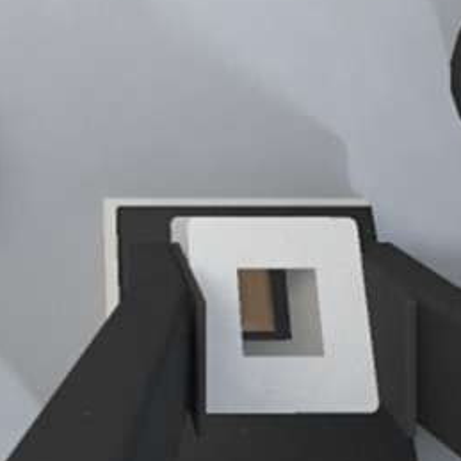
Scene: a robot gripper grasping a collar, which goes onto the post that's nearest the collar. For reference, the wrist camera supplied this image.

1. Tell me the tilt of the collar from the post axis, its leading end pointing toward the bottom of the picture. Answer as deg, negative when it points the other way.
-7
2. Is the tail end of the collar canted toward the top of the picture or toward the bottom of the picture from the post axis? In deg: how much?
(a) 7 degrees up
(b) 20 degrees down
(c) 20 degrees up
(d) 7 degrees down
d
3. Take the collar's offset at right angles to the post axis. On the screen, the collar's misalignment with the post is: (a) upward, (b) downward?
(b) downward
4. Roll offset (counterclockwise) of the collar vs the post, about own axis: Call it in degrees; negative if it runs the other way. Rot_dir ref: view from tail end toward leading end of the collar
0
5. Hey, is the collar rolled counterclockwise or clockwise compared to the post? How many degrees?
0 degrees
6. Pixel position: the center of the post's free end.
(242, 295)
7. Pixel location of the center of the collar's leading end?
(252, 300)
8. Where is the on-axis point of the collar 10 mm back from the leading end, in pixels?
(271, 307)
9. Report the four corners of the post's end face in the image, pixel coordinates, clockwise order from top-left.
(215, 270), (262, 270), (268, 322), (220, 322)
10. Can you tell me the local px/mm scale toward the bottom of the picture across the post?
6.1
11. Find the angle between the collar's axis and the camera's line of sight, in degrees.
17 degrees
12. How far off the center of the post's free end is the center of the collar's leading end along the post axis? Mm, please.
Can't tell exactly when looking along the axis: about 0 to 16 mm. A side view would settle it.
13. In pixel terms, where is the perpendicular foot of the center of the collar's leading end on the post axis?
(250, 295)
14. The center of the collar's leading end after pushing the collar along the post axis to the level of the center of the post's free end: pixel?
(244, 300)
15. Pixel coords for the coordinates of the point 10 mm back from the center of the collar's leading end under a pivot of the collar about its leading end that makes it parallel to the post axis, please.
(268, 299)
